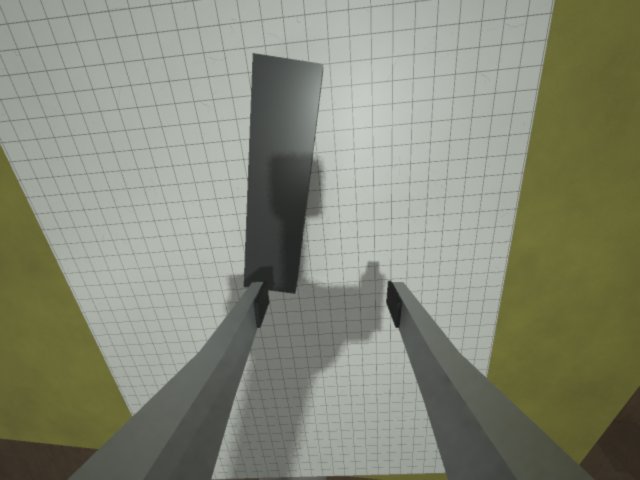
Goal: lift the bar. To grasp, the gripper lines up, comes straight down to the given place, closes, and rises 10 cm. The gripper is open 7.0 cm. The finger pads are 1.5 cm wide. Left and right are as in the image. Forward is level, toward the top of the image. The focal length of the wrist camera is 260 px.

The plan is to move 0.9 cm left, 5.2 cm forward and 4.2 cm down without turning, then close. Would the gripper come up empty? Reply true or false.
true
